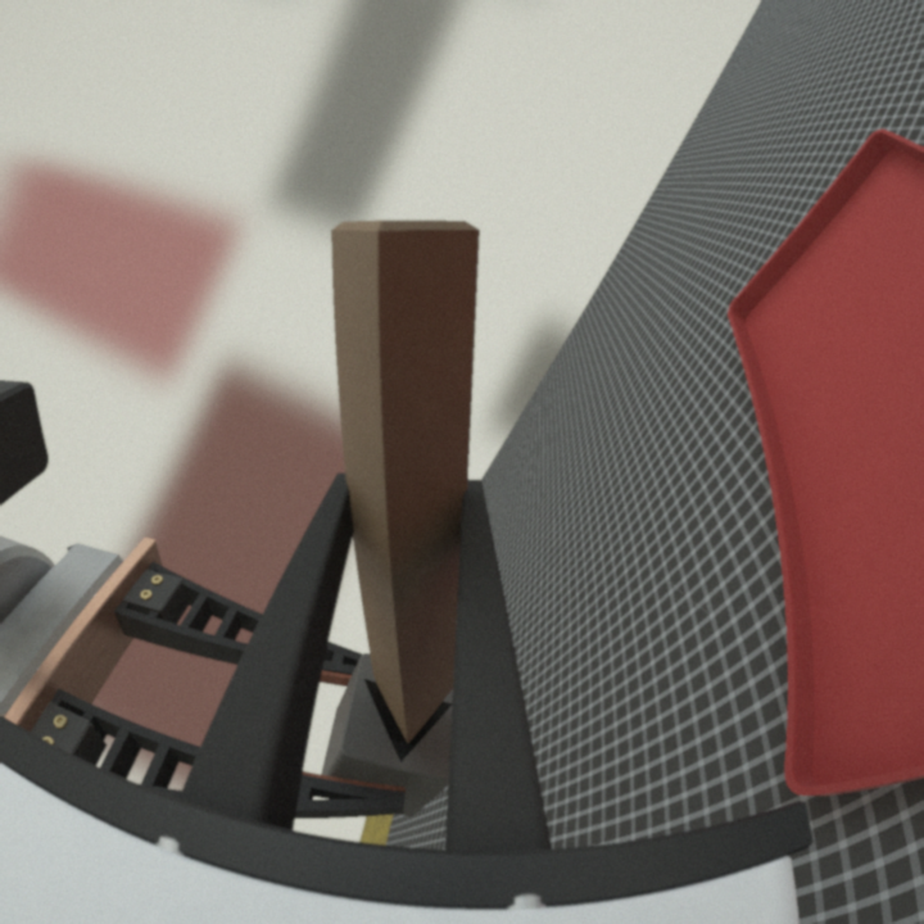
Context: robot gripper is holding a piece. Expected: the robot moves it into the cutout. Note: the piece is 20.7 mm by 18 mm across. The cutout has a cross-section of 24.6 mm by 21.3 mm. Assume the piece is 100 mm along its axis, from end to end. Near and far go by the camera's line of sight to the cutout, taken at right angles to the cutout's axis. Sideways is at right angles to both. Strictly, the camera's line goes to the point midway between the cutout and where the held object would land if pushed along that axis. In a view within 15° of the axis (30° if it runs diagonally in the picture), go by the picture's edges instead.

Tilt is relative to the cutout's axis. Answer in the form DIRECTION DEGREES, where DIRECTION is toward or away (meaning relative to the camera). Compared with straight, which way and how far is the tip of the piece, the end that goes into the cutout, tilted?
away 12
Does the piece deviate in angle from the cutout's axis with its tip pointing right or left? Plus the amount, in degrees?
Right, 18 degrees
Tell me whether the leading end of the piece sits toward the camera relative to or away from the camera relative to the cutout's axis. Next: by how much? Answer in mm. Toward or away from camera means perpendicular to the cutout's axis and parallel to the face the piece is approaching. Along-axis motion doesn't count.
Away, 0.1 mm
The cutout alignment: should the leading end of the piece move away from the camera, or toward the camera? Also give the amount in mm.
Toward, 0.1 mm
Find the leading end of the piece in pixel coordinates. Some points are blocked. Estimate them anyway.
(413, 702)
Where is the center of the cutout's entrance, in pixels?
(406, 714)
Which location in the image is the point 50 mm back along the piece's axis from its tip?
(403, 545)
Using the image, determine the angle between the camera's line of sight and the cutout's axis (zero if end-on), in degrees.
36 degrees
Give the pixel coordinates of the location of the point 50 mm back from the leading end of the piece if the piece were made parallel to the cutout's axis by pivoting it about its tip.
(508, 554)
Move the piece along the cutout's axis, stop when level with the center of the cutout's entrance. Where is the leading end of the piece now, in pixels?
(405, 713)
